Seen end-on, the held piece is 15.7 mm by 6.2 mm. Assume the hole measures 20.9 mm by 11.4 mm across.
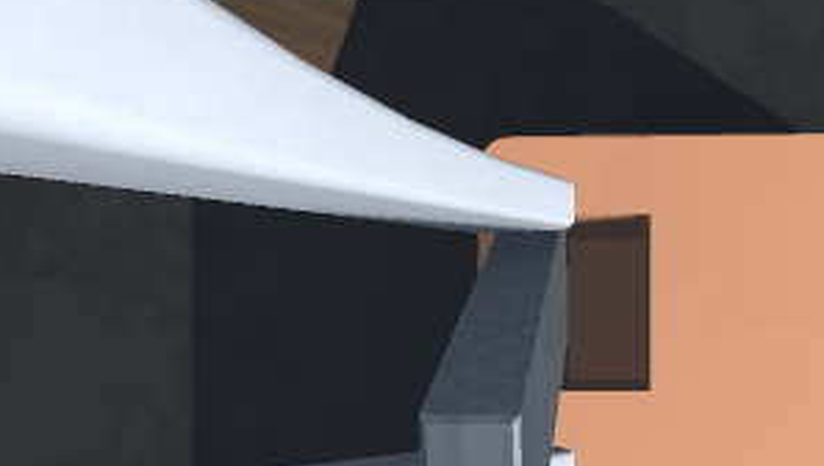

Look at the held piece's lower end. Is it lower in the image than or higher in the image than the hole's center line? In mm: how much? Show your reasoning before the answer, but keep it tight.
Tip at (539, 269), hole at (601, 302)
Gap along the axis ≈ 6.3 mm
Pushed straight in, it lands at (543, 272)
Its miss has a component of 30.5 px toward the top of the picture
Scale that way ≈ 8.44 px/mm
Offset = 30.5 / 8.44 = 3.6 mm
Answer: 3.6 mm higher
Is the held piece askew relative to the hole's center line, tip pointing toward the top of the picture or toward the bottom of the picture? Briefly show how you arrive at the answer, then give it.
Tip at (539, 269)
50 mm back along its center line: (491, 460)
If it were straight, that would be at (482, 224)
The difference has a component of 236.0 px toward the bottom of the picture
At about 14.22 px/mm, that's 236.0 / 14.22 = 16.6 mm
Its top leans asin(16.6 / 50) = 19° that way, so its tip points toward the top of the picture
Answer: up
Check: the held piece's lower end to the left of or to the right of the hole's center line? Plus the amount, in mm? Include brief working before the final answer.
Tip at (539, 269), hole at (601, 302)
Gap along the axis ≈ 6.3 mm
Pushed straight in, it lands at (543, 272)
Its miss has a component of 58.1 px left
Scale that way ≈ 8.44 px/mm
Offset = 58.1 / 8.44 = 6.9 mm
Answer: 6.9 mm left
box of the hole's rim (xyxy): [553, 214, 650, 391]
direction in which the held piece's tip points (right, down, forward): [0.05, -0.33, 0.94]
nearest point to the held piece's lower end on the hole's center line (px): (600, 300)
